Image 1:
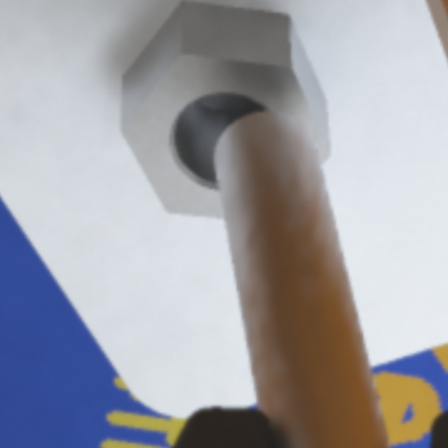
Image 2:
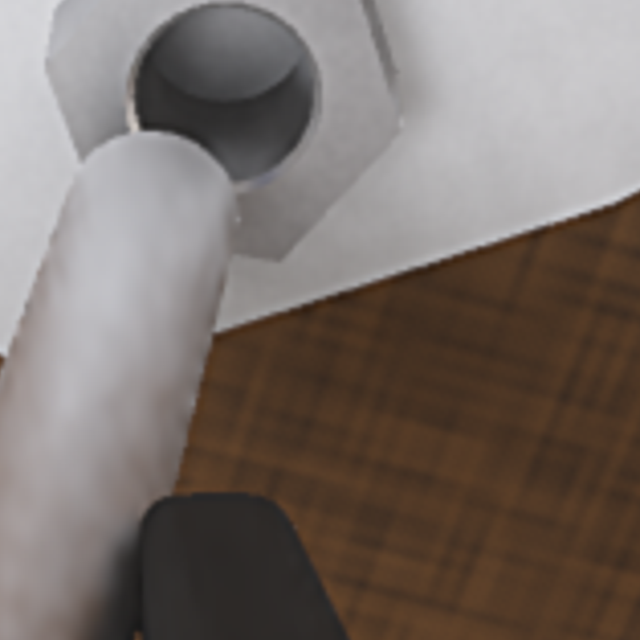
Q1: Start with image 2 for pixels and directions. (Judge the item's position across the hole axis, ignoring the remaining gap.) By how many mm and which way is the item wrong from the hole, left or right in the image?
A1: 3.8 mm left
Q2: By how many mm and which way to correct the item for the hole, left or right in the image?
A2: 3.8 mm right
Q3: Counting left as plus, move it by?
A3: -3.8 mm
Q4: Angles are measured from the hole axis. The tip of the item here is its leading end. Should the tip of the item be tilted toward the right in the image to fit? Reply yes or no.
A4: no
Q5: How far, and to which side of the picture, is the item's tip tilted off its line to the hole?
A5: 6° to the right
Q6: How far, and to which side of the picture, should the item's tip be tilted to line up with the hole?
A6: 6° to the left
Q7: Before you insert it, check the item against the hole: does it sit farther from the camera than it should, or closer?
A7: Farther
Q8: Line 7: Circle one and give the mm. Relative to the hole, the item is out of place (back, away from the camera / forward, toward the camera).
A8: Back, away from the camera, 3.9 mm
